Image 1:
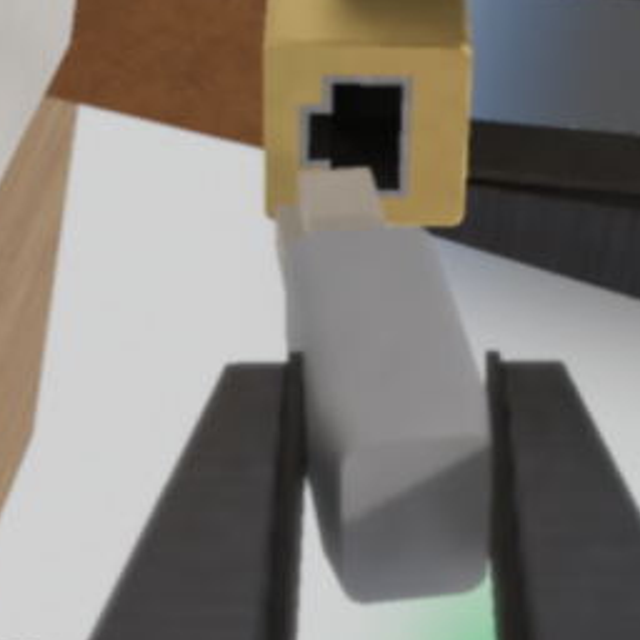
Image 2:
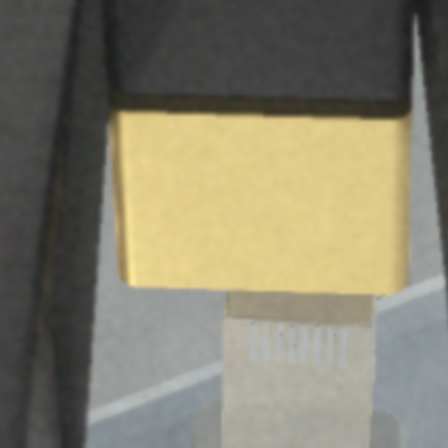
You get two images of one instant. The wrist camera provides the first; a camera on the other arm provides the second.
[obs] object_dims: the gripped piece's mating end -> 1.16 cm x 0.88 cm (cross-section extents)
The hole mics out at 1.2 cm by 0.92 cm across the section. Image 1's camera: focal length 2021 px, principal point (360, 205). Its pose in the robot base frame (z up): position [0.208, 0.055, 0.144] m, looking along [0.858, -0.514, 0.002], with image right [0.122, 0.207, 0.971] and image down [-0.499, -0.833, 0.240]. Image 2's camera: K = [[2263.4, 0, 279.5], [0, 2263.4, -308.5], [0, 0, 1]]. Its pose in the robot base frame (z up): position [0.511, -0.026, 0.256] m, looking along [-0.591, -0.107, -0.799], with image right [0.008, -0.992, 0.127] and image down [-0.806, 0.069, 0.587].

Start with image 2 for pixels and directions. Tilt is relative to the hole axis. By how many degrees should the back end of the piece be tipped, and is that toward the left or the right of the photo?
2°, toward the right.

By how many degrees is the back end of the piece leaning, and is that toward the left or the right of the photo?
2°, toward the left.

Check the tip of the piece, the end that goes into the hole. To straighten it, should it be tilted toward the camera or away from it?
Toward the camera

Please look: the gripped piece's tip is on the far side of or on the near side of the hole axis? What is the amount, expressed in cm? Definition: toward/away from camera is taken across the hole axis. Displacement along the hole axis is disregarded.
0.3 cm to the far side

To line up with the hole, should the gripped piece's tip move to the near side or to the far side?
near side

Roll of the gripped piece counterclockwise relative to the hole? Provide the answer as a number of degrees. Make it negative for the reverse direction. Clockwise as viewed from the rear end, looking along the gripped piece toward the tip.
1
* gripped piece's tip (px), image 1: (333, 223)
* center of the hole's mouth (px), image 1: (365, 137)
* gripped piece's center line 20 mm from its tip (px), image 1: (367, 344)
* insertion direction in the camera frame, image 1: [0.00, -0.53, 0.85]
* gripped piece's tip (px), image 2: (301, 294)
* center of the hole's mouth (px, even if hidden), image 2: (270, 198)
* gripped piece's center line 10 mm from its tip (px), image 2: (298, 400)
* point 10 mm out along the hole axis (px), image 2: (272, 298)
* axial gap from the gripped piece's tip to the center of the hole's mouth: 1.2 cm
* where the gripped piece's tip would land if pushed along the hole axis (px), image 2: (300, 171)
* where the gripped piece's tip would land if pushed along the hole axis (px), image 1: (334, 155)

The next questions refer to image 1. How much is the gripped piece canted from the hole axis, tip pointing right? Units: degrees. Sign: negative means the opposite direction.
-9

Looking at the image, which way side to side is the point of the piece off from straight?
Left
